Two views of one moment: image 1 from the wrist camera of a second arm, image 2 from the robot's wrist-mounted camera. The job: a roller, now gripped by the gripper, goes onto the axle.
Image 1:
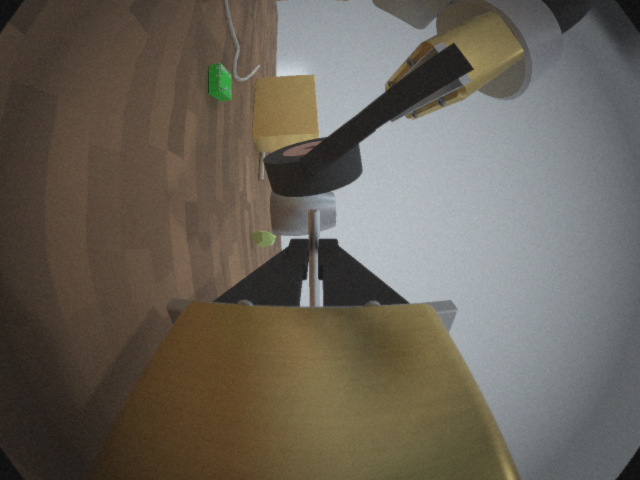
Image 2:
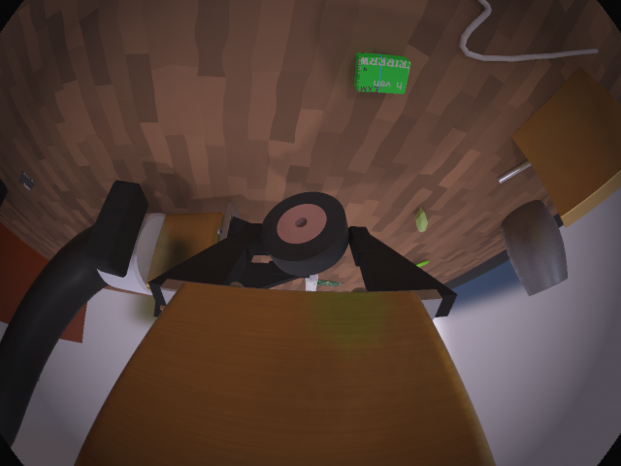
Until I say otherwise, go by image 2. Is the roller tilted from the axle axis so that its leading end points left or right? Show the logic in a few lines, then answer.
Leading end at [309, 240]
10 mm back along its center line: [304, 229]
If it were straight, that would be at [309, 232]
The difference has a component of 5.2 px left
At about 1.88 px/mm, that's 5.2 / 1.88 = 2.8 mm
Its tail end leans asin(2.8 / 10) = 16° that way, so its leading end points right
=> right

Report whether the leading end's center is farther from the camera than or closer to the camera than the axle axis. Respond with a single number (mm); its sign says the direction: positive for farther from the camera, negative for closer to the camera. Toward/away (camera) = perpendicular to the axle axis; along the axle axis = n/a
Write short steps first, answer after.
Image 2: leading end at [309, 240], axle at [313, 249]
Image 1: leading end at [316, 177], axle at [313, 208]
Let g be the gap along the axis, d the offset away from image 2's camera, and s the offset to the right in image 2
s ≈ -2.9 mm
In image 2 it looks 4.9 mm out along the axis: 0.39 g + 0.92 d + 0.02 s = 4.9
In image 1 it looks 15.8 mm out along the axis: 0.98 g + 0.01 d + 0.18 s = 15.8
Solving: g = 16.7 mm, d = -1.7 mm
=> -1.7

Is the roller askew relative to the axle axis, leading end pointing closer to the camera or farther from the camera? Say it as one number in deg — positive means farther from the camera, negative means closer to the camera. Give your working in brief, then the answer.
Leading end at [309, 240]
10 mm back along its center line: [304, 229]
If it were straight, that would be at [309, 232]
The difference has a component of 3.3 px farther from the camera
At about 1.67 px/mm, that's 3.3 / 1.67 = 2.0 mm
Its tail end leans asin(2.0 / 10) = 12° that way, so its leading end points closer to the camera
=> -12
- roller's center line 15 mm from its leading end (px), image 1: [310, 149]
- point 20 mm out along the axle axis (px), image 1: [313, 170]
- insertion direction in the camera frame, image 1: [0.00, 0.95, 0.31]
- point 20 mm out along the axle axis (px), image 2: [314, 235]
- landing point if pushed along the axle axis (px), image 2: [308, 251]
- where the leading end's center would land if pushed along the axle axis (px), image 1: [316, 209]
